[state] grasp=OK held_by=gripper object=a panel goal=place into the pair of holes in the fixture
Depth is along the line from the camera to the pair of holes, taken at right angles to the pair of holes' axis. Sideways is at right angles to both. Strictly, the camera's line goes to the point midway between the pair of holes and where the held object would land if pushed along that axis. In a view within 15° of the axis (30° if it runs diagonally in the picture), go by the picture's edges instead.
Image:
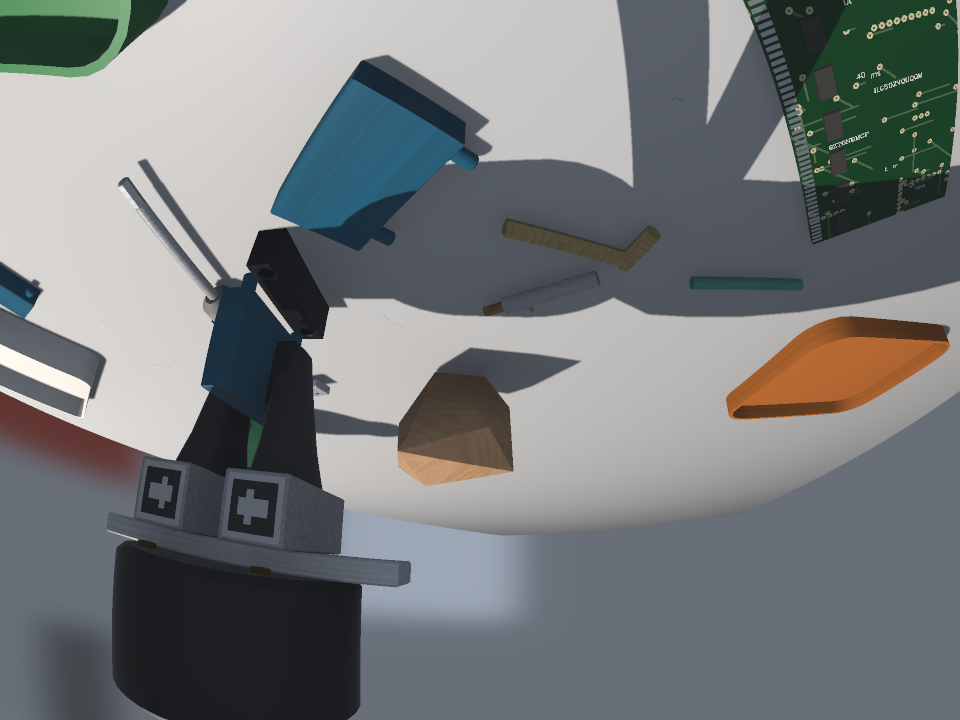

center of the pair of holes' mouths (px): (288, 306)
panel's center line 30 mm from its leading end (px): (260, 398)
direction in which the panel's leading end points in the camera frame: [-0.04, -0.91, 0.40]
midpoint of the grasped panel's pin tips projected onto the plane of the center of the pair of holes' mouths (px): (279, 294)
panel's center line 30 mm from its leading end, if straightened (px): (255, 397)

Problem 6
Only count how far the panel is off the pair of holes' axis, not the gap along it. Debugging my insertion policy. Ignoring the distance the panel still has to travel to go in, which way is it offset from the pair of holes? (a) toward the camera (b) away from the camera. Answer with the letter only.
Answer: a

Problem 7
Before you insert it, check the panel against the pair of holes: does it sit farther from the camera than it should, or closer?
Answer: Closer

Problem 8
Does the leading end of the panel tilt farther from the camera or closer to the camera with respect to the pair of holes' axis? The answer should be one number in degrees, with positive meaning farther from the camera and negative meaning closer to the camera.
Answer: 0

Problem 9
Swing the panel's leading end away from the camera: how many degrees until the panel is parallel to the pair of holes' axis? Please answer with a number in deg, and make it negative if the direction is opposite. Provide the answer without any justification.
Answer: 0

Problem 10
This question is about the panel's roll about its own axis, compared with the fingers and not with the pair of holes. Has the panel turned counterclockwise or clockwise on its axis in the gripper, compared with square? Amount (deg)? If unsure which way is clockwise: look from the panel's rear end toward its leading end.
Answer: 0°

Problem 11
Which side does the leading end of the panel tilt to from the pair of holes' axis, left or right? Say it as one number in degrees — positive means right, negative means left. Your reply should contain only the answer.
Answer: -3

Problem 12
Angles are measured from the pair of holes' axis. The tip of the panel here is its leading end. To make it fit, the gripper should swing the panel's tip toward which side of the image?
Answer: Right
